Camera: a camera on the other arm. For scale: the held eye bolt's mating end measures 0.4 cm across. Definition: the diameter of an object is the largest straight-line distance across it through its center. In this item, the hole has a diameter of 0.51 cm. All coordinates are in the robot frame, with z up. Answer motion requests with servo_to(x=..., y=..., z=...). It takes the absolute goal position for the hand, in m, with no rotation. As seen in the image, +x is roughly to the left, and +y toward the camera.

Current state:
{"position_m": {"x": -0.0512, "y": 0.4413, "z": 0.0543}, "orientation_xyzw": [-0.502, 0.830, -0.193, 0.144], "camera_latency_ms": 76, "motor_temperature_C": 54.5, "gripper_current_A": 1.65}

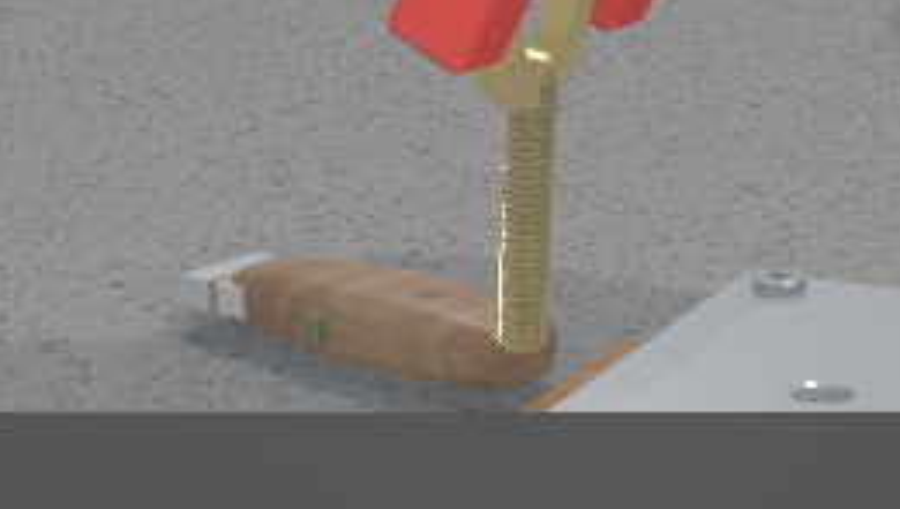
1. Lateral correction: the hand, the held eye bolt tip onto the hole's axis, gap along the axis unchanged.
servo_to(x=-0.0758, y=0.4349, z=0.0543)
